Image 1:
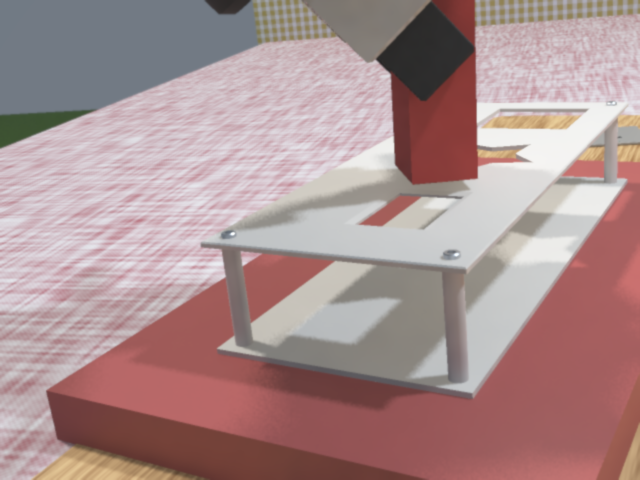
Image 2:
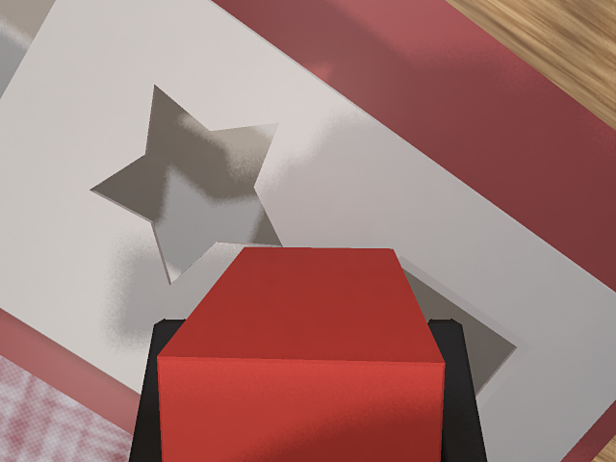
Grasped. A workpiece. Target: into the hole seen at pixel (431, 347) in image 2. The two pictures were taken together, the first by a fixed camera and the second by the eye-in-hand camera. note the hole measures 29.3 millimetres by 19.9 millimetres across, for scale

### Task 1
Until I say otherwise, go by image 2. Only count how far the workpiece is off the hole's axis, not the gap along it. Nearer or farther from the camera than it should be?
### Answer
nearer
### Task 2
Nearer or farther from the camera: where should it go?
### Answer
farther
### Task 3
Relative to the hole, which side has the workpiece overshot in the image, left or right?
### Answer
Left
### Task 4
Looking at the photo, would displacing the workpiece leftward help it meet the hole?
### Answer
No
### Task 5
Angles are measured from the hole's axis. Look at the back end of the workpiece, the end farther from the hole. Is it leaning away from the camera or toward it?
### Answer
Toward it
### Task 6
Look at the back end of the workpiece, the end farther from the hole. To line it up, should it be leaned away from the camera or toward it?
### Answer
Away
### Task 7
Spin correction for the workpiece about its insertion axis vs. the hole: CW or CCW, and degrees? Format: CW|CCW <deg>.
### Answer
CW 34.9
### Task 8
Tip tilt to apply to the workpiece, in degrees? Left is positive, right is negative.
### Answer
+1.7°
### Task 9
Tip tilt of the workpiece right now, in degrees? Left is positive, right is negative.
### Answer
-1.7°
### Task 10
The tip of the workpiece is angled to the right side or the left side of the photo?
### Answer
It is angled to the right side.
